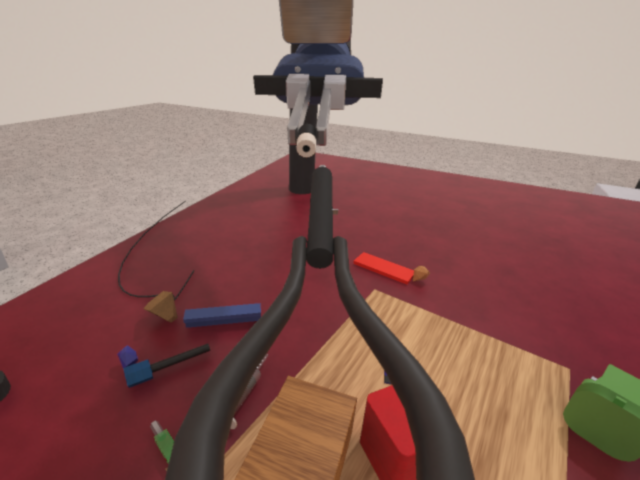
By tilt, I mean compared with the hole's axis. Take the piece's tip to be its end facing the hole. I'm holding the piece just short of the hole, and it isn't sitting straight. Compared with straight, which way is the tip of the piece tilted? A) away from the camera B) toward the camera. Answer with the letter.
A
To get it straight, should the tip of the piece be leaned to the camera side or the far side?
Lean it 2.1° to the camera side.
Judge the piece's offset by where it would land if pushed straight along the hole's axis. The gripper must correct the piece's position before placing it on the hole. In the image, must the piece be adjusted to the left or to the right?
To the left
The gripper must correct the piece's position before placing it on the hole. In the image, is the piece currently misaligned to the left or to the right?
To the right
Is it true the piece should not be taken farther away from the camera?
No
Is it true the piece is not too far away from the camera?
Yes
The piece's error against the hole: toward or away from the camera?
Toward
